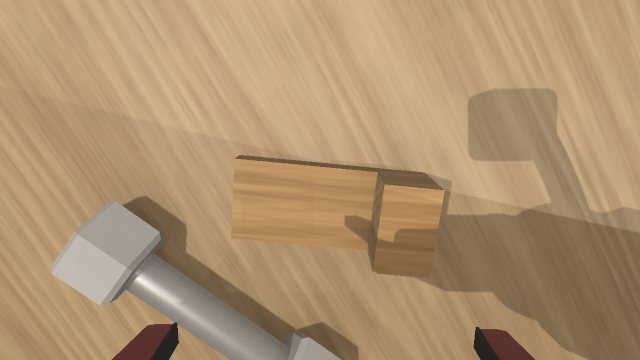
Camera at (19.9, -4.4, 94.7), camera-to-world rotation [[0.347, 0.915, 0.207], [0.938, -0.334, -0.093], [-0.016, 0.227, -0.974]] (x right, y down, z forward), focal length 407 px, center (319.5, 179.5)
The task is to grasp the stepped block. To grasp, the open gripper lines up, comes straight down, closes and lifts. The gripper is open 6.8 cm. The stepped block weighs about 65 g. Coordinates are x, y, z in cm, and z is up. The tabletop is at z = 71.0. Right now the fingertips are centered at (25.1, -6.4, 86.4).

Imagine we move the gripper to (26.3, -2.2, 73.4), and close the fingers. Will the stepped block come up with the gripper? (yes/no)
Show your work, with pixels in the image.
Open fingertips: (342, 183) and (469, 184)
Their height above the table: 2.4 cm
Way in: clear.
The fingers overlap it by 1.7 cm from their tips.
Width at the pads: 2.9 cm
Once gripped, the pads press on it head-on.
Weight: about 65 g
Center of mass: (355, 211), 3.5 cm horizontally from the middle of where it's gripped
The pads can hold that.
Answer: yes
